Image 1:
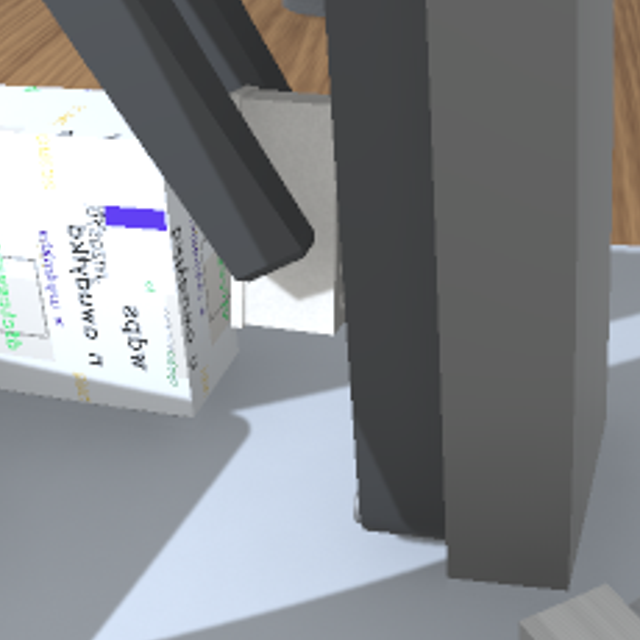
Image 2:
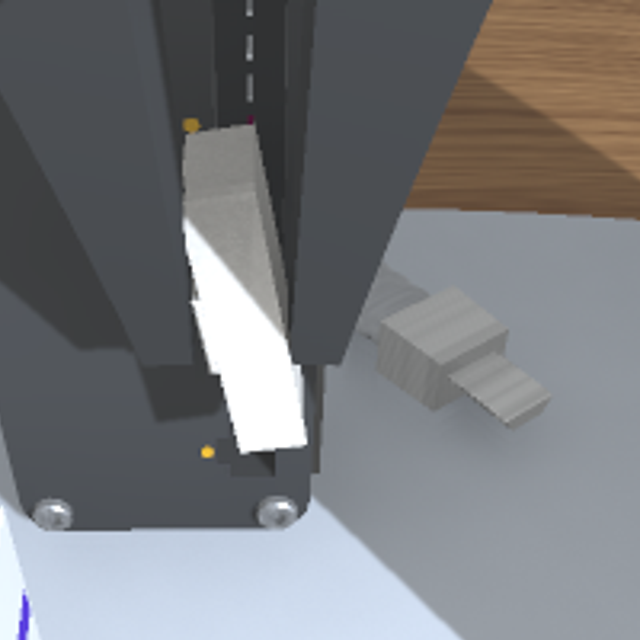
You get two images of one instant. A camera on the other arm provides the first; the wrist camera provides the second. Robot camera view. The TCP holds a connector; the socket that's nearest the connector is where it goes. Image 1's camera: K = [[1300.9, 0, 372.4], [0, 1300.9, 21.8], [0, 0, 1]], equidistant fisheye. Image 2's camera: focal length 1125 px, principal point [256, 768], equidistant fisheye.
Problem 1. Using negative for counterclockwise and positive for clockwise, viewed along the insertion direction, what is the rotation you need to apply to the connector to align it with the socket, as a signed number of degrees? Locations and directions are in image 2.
+10°
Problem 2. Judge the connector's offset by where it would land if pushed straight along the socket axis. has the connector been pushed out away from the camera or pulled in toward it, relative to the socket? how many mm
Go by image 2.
pushed out away from the camera, 18.7 mm
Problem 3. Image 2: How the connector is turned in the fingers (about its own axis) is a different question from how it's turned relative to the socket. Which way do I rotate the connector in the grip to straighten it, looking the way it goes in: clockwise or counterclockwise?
clockwise
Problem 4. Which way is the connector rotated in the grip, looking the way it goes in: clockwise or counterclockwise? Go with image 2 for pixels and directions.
counterclockwise
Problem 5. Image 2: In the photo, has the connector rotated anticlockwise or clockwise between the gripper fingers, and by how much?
It has rotated 10° anticlockwise between the fingers.
